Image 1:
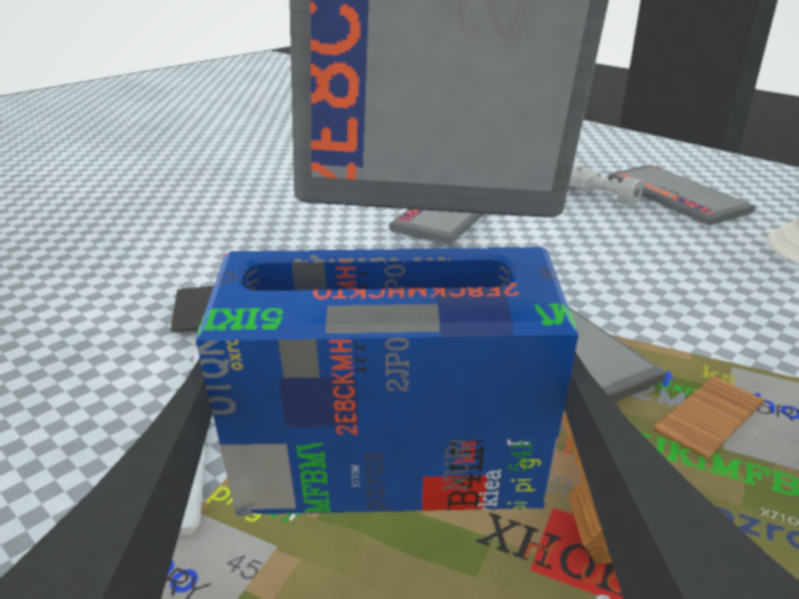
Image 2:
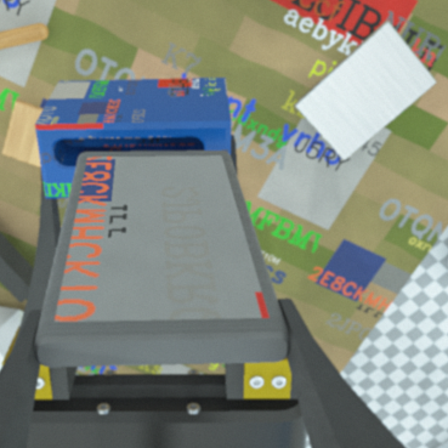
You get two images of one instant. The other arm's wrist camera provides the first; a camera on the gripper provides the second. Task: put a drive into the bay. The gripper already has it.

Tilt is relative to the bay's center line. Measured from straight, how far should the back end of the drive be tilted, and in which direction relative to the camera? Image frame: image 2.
3°, away from the camera

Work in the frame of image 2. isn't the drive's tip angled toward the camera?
no

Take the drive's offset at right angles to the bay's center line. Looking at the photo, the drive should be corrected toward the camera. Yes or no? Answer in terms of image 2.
No

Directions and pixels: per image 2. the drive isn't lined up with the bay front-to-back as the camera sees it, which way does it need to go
back, away from the camera

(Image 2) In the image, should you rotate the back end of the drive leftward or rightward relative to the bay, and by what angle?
Leftward, 3°

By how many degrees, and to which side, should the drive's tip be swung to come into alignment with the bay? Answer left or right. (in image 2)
3 degrees, right

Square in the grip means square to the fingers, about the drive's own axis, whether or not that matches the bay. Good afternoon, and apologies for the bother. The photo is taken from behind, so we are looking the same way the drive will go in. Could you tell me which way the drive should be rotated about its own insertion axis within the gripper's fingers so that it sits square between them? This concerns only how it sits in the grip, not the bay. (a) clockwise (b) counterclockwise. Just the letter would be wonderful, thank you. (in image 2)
b

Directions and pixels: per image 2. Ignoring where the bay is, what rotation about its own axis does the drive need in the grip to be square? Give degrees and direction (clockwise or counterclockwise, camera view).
2° counterclockwise

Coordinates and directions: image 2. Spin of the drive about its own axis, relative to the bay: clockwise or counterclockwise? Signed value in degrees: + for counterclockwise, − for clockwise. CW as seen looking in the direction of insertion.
-2

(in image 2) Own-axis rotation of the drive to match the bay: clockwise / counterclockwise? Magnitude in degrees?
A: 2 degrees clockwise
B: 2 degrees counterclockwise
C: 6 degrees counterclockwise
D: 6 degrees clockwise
B

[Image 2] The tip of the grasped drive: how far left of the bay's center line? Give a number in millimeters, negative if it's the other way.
-8.0

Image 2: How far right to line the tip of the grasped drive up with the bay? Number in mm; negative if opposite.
-8.0
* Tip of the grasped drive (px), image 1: [428, 203]
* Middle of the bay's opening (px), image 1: [377, 271]
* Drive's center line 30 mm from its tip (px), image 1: [447, 9]
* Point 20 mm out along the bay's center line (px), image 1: [375, 164]
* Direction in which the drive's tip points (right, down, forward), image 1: [-0.06, 0.83, 0.55]
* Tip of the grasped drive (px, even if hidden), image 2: [154, 161]
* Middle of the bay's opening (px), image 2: [128, 152]
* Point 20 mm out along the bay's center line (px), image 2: [122, 180]
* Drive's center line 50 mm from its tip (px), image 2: [158, 240]
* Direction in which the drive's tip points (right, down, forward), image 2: [-0.04, -0.51, 0.86]
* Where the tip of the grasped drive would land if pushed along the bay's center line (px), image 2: [156, 145]
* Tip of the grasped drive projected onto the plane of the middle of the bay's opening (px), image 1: [427, 264]

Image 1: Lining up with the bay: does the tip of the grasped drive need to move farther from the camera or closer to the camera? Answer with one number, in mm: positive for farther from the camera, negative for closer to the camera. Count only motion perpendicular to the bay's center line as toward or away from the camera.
-2.4
